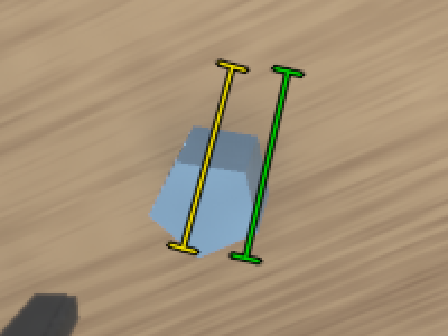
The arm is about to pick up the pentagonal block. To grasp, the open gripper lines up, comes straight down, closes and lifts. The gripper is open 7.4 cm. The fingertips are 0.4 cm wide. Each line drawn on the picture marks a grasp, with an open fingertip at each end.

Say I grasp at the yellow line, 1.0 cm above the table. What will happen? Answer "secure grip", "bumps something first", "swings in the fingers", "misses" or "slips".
secure grip
